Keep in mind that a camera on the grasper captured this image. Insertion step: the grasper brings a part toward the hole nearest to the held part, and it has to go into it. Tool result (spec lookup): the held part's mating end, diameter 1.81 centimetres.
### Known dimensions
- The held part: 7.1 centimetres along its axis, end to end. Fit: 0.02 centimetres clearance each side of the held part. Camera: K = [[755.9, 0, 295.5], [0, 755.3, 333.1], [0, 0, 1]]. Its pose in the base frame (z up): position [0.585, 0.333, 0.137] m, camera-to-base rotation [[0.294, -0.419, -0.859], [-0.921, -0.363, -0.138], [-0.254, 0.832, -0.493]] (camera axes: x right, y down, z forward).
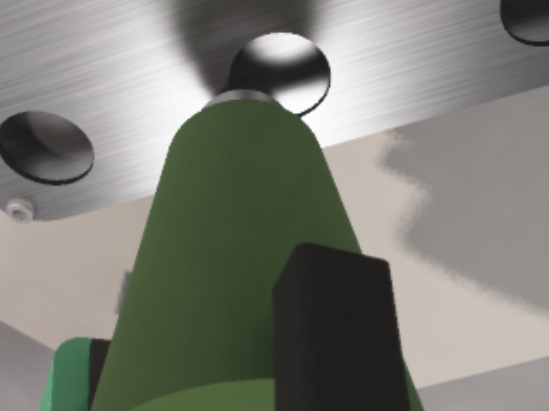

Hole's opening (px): x=280, y=79
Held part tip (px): x=243, y=131
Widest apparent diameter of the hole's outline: 102 px
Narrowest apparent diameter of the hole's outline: 88 px
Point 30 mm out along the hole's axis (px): x=285, y=196
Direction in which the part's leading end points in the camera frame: [-0.07, -0.77, 0.63]

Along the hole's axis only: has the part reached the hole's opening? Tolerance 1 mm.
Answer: No
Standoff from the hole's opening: 7.4 mm
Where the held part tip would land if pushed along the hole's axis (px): x=243, y=105

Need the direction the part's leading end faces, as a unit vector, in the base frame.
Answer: [-0.24, 0.26, -0.94]

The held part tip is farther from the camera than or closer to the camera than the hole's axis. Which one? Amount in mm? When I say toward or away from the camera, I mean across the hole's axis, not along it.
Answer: Farther, 5.6 mm

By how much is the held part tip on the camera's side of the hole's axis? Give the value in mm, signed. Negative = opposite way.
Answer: -5.6

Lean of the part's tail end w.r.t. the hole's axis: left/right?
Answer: Right

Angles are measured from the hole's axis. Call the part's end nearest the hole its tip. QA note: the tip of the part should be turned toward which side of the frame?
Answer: Right

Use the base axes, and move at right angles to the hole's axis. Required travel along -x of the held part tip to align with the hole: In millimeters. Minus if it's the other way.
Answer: -7.1

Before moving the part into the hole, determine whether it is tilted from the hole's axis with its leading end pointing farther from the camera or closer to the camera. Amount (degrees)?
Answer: Farther, 3 deg

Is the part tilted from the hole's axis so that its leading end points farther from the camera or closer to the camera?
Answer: Farther

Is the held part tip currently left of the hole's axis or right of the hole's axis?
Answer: Left

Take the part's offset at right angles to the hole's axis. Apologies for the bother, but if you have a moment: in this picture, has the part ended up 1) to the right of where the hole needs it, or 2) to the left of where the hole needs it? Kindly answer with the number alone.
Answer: 2
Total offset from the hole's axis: 8.7 mm
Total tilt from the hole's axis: 4 deg
